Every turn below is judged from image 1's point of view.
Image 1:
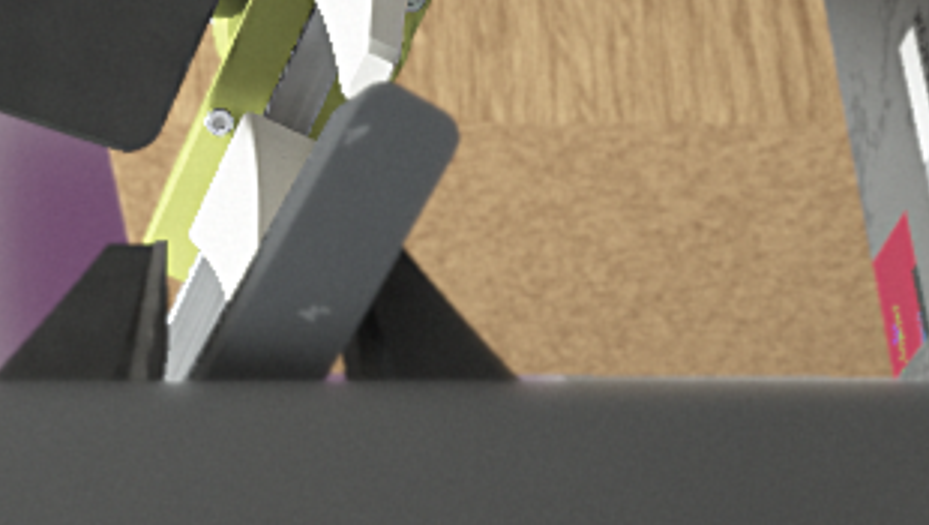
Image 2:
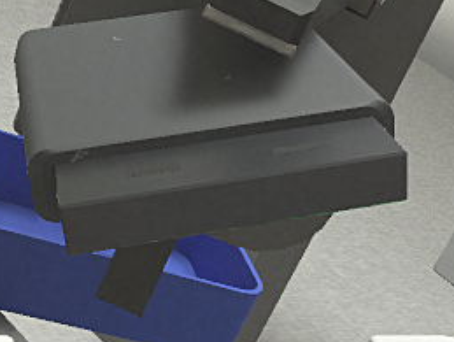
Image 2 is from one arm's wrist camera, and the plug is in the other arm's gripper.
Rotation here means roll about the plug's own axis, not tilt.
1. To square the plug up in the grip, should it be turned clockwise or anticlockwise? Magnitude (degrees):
anticlockwise, 29°
